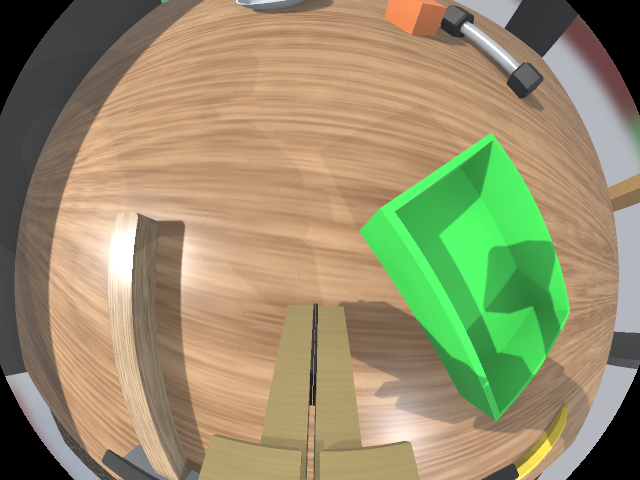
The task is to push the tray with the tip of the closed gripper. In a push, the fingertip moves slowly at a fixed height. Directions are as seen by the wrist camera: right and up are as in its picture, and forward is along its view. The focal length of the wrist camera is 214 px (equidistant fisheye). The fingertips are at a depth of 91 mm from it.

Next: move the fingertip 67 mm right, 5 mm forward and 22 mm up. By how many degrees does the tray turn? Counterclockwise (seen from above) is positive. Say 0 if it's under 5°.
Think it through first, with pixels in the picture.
The push goes from [315, 323] to [446, 271].
In the picture, it goes mostly right.
The center of mass is at [487, 280].
The push's line passes above the center of mass.
Pushing right, above the center of mass, turns it clockwise.
Answer: -15

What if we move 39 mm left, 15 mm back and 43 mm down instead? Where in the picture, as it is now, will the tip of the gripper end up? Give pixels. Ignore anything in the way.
[235, 404]

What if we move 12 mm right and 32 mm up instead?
[341, 253]
